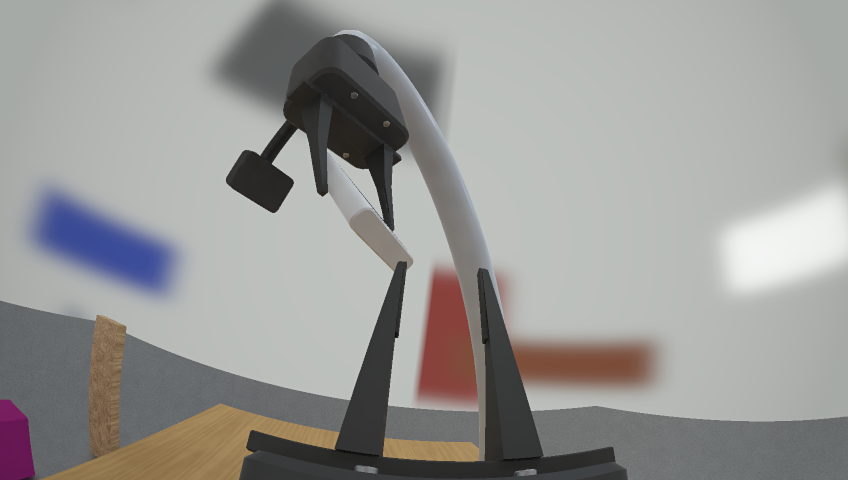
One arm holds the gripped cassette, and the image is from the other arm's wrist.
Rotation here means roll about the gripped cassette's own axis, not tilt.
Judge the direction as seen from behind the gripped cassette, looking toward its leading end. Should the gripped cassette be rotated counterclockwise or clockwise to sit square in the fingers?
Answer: Clockwise

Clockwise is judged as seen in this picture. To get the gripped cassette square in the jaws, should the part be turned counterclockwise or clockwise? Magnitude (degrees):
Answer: 15 degrees counterclockwise

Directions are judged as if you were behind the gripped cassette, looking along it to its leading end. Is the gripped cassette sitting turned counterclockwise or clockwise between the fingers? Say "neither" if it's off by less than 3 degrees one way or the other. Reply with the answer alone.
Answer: Counterclockwise
